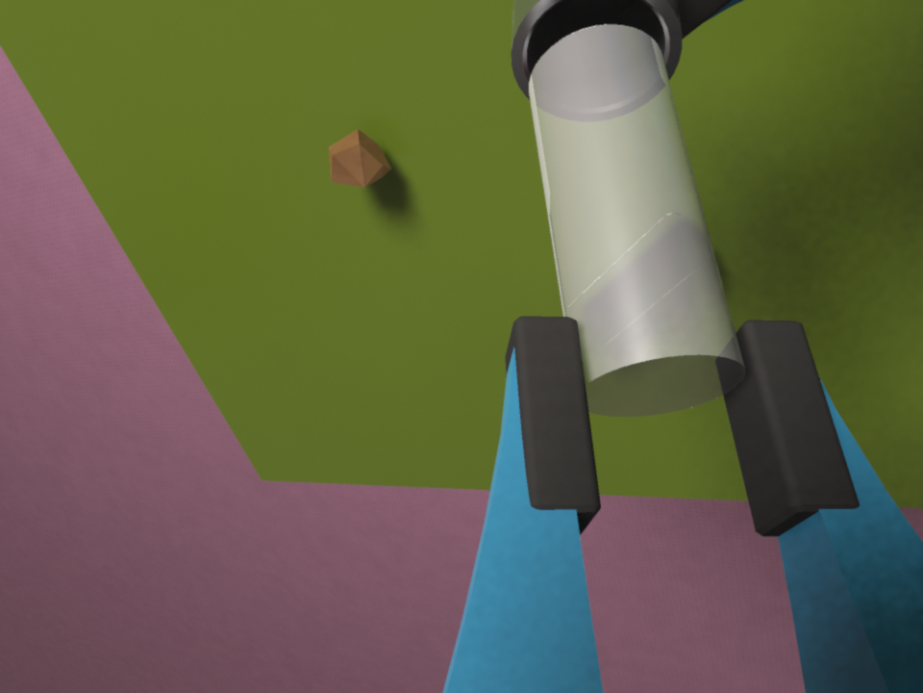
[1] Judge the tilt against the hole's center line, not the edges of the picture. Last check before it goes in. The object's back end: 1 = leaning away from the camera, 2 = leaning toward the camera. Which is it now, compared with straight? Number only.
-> 1

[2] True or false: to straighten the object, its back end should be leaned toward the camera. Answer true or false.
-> true

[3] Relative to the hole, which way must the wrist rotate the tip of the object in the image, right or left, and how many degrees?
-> Right, 7 degrees
